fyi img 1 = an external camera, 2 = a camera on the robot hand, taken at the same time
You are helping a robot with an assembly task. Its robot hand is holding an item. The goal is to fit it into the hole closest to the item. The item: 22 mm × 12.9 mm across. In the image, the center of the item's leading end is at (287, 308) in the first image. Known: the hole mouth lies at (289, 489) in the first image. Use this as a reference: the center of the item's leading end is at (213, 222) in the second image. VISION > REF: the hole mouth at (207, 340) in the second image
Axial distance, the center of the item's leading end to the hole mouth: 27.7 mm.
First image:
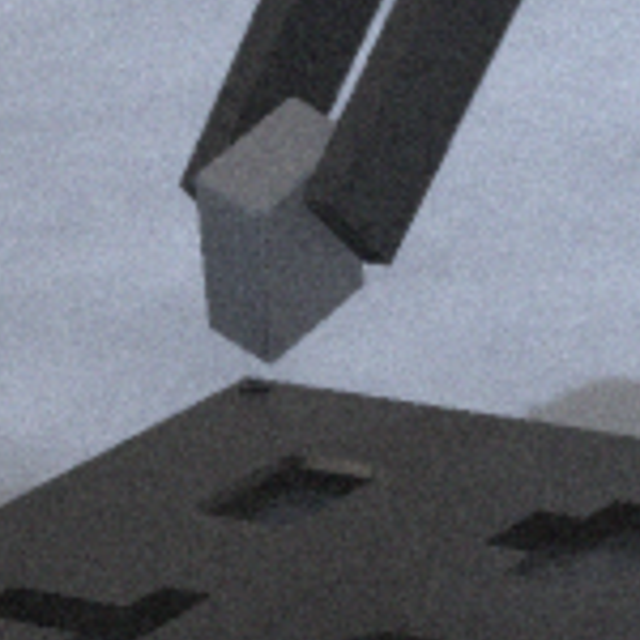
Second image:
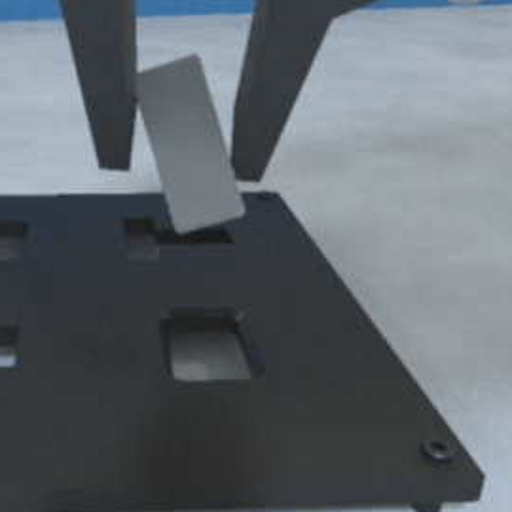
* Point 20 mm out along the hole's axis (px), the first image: (279, 362)
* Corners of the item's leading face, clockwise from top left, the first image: (213, 329), (303, 253), (360, 287), (270, 364)
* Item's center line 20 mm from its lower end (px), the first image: (279, 206)
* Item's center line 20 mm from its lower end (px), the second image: (183, 123)
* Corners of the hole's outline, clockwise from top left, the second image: (162, 311), (235, 310), (260, 374), (175, 376)
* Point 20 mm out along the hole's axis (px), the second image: (212, 254)
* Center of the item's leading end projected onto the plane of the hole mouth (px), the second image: (206, 346)
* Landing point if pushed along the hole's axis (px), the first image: (301, 485)
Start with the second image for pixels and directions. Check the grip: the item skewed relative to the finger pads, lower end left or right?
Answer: Right
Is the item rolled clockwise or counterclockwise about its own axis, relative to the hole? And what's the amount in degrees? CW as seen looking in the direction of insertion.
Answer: 8.8° clockwise
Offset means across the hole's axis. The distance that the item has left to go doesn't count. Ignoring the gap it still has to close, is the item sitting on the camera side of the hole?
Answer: Yes
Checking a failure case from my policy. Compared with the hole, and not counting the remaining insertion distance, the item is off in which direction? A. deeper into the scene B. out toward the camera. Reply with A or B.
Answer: B
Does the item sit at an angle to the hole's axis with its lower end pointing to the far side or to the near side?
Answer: Near side
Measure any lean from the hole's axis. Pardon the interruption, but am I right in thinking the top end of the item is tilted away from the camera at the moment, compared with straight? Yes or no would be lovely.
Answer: Yes
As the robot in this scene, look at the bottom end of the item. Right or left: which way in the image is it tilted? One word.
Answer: right
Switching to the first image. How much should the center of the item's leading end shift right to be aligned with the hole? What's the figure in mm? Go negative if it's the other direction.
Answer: -1.8
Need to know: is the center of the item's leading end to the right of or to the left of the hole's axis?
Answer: Right
